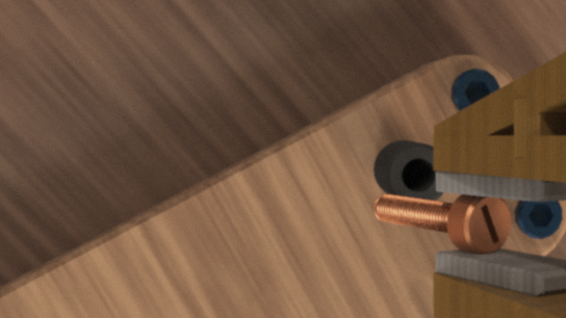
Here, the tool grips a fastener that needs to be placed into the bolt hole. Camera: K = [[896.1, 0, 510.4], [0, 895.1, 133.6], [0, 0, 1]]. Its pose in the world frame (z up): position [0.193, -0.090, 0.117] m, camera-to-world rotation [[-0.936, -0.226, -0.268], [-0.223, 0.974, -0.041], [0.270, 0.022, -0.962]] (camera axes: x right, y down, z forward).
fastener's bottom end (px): [384, 207]
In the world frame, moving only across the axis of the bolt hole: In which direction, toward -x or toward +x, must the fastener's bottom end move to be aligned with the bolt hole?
-x
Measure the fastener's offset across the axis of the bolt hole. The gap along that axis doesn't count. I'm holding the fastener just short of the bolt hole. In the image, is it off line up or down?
down
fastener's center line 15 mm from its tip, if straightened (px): [407, 224]
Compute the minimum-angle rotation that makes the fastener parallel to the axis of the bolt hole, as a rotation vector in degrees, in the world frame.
[-5, 26, 0]
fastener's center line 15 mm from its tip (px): [476, 222]
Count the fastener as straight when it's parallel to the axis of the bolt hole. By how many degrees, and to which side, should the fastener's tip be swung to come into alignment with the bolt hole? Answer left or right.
26 degrees, right
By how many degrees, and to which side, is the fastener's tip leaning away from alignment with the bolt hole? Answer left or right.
26 degrees, left
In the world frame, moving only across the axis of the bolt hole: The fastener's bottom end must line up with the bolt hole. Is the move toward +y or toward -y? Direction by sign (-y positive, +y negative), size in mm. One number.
4.1
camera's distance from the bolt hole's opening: 9.7 cm
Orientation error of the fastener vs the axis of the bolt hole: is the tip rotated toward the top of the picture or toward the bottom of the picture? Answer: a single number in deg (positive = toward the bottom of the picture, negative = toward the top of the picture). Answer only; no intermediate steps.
-1
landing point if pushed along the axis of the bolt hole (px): [384, 206]
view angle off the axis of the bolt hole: 11°
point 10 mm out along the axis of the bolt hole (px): [436, 182]
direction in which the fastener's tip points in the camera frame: [-0.67, -0.03, 0.74]
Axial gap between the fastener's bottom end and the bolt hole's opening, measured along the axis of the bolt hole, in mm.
Unclear when looking along the axis: probably 0 to 5 mm. A look from the side would help.
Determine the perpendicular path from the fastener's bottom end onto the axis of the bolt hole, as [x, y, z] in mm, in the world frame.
[-2.9, -4.1, 0.0]
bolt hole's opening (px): [418, 175]
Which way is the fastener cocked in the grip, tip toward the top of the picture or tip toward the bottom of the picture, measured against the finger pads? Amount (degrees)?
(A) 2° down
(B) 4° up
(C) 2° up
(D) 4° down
C
